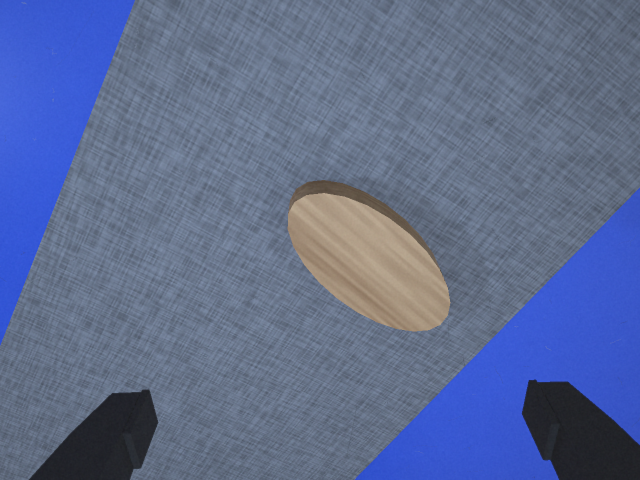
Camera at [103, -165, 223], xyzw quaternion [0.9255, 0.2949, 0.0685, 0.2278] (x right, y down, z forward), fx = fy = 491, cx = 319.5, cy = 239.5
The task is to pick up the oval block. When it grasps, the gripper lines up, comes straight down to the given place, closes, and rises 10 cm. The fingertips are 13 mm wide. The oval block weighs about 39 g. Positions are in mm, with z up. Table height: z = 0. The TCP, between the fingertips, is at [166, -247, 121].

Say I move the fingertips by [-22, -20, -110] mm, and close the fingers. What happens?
A finger hits the oval block on the way in.

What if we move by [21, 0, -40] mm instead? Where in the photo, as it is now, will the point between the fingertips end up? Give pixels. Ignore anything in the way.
[381, 341]

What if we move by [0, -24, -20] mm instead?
[293, 398]
